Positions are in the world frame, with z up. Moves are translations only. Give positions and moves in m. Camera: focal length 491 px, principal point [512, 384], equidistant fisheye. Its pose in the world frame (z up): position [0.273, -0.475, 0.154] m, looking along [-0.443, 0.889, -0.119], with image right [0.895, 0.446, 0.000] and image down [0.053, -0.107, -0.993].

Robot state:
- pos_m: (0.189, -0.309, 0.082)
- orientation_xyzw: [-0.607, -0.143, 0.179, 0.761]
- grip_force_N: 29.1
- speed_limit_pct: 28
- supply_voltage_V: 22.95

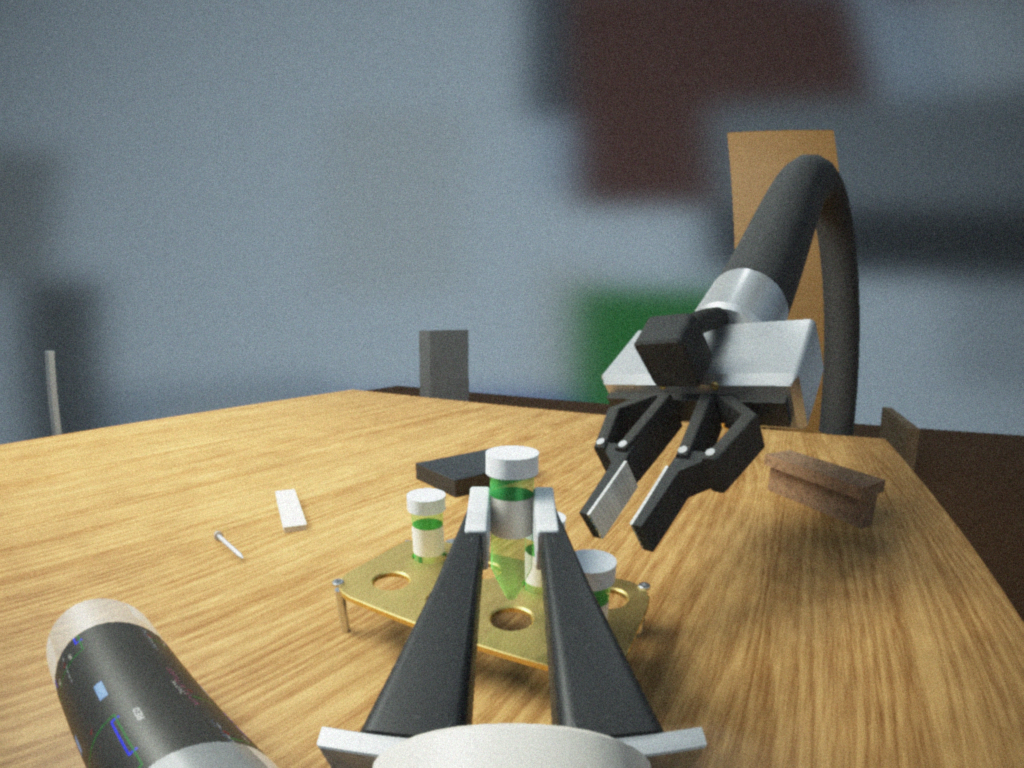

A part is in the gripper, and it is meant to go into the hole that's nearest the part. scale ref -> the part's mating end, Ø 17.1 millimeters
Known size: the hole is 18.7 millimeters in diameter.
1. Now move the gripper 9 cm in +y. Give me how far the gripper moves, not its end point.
(0.000, 0.090, 0.000)
